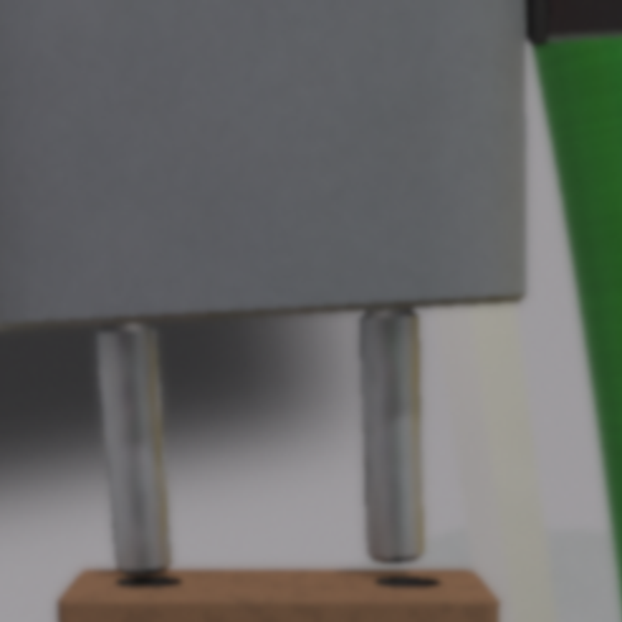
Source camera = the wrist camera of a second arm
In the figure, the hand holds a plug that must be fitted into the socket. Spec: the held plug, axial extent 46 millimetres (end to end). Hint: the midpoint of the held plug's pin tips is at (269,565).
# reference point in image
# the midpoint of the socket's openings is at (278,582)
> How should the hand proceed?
Swing the plug's back end 3 degrees right, pivoting on its tip. Shift the plug 1 mm right and 3 mm to the near side. Then push it straight in.
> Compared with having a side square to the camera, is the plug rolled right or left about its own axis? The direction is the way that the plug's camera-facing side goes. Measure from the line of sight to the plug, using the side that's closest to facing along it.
left
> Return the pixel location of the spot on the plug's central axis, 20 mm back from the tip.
(255,289)
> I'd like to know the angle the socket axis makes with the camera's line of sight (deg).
80
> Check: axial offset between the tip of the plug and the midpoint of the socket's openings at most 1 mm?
yes
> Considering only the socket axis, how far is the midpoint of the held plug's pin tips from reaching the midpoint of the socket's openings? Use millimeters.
1 mm
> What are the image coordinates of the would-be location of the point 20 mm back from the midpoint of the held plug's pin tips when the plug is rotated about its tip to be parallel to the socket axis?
(269,289)
